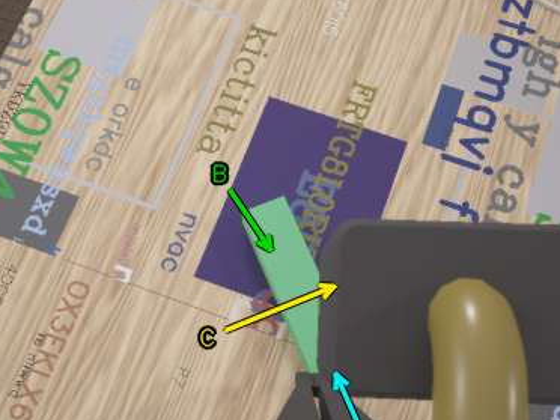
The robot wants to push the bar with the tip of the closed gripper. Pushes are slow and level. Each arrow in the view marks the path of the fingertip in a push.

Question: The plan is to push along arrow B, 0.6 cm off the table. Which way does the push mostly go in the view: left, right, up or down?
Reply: down

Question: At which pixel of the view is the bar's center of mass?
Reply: [299, 291]

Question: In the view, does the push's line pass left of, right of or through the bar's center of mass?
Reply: Through it

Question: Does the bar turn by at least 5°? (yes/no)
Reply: no
